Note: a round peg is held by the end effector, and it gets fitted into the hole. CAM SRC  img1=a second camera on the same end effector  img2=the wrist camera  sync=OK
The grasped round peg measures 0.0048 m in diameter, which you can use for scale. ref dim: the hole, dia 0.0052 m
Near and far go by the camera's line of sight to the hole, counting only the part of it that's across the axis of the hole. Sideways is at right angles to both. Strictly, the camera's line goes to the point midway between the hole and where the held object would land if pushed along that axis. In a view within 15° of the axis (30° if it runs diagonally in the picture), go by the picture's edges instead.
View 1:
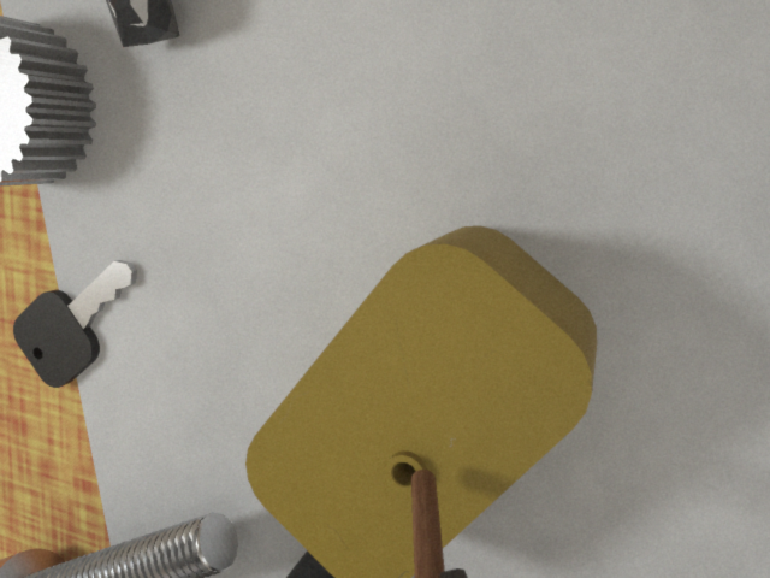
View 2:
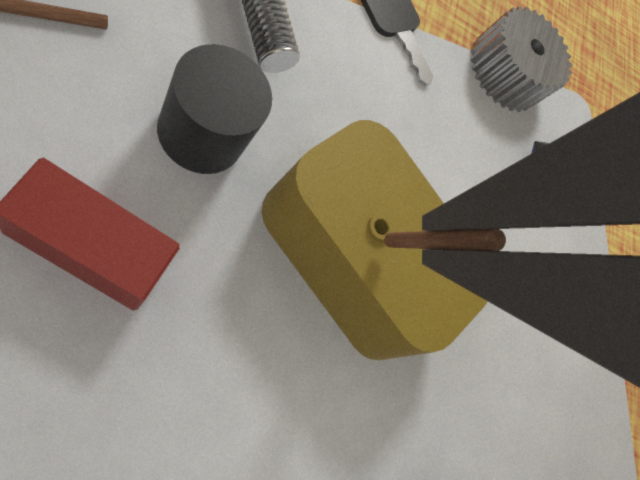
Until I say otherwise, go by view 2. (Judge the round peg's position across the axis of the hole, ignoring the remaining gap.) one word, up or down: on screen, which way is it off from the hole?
down

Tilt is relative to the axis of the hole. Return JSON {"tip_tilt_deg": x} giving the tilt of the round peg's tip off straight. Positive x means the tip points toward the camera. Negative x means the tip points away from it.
{"tip_tilt_deg": -17}

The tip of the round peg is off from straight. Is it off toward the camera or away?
away

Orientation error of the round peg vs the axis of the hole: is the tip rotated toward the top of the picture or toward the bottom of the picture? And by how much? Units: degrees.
up, 9°

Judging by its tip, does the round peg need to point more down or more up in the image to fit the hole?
down
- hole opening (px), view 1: (404, 474)
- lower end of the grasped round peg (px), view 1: (423, 479)
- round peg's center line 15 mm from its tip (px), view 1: (426, 531)
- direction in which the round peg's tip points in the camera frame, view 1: [0.02, -0.31, 0.95]
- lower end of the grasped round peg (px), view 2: (391, 240)
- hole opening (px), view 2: (381, 226)
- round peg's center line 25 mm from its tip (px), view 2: (426, 240)
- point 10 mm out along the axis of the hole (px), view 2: (399, 217)
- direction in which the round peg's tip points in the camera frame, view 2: [-0.25, 0.00, 0.97]
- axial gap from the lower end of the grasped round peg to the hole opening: 3.7 mm
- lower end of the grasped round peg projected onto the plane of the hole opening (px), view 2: (384, 243)
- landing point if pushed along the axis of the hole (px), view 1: (428, 470)

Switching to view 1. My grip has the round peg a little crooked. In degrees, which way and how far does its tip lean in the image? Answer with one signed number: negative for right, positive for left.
19°
